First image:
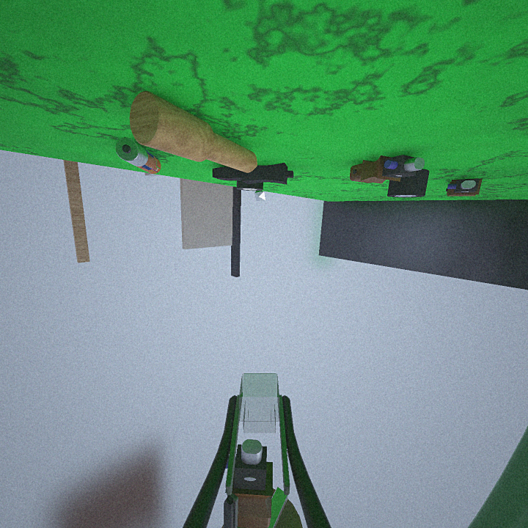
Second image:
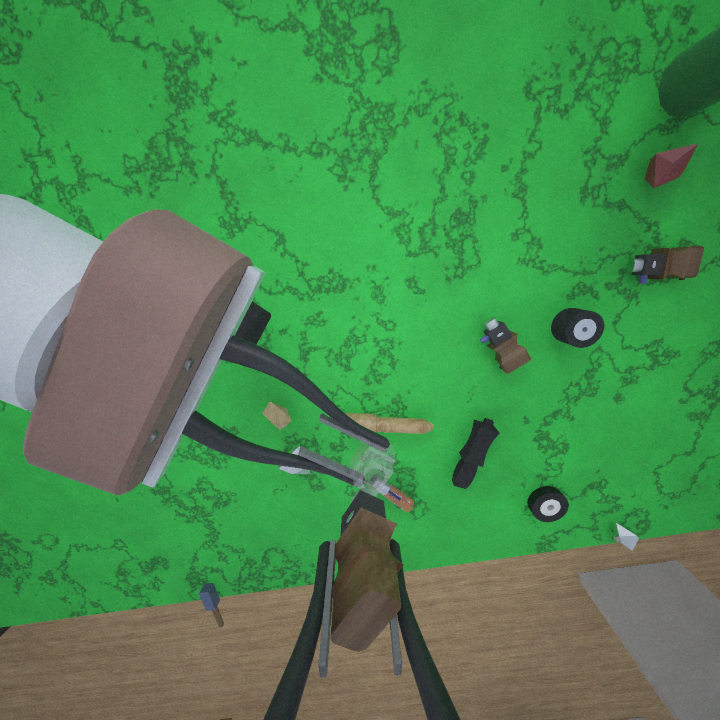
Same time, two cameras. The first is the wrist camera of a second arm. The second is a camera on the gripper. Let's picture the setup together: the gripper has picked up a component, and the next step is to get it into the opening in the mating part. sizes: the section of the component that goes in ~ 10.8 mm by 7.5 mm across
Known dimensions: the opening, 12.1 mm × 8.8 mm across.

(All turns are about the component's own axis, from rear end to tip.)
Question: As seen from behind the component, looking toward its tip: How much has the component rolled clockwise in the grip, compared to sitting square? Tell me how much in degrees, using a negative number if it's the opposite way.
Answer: +31
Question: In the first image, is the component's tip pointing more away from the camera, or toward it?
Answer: Toward
